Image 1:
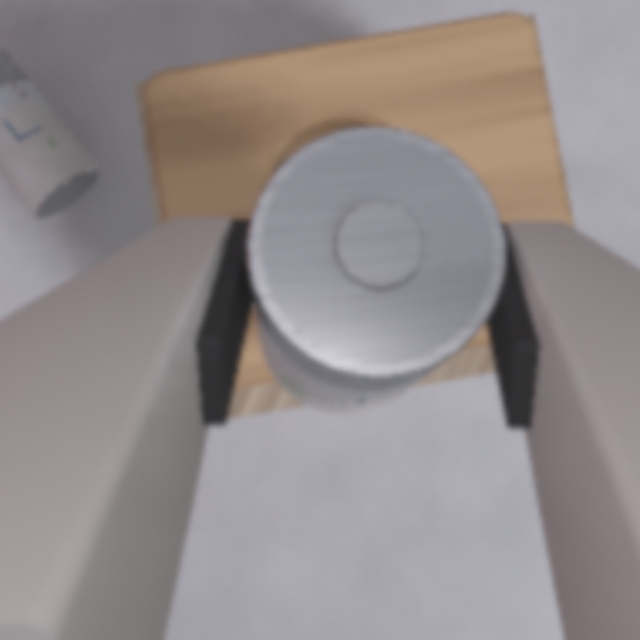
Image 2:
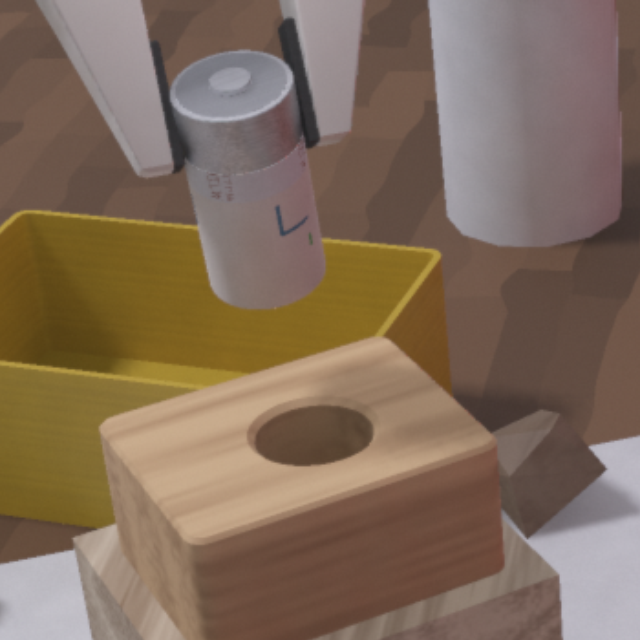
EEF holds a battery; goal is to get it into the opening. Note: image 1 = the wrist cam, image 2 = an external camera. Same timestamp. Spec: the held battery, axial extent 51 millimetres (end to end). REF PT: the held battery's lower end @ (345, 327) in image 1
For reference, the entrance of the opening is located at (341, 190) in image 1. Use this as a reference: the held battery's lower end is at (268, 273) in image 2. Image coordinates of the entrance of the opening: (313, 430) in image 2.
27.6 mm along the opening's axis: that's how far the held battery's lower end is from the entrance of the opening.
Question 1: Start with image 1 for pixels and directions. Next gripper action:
Swing the battery's back end 5 degrees to the left and 10 degrees toward the bottom of the picture, pivoting on its tip. Move the battery 1 mm to the left and 24 mm toward the top of the picture. Then push it straight in.
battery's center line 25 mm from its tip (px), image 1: (358, 295)
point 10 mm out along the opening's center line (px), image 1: (340, 182)
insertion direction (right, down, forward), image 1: [0.00, 0.07, 1.00]
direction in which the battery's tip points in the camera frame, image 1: [-0.09, 0.24, 0.97]
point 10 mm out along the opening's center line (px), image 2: (309, 391)
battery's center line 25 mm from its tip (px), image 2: (250, 182)
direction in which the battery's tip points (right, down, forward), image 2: [0.09, 0.71, 0.69]
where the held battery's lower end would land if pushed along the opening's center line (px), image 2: (281, 380)
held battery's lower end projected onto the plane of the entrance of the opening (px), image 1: (348, 325)
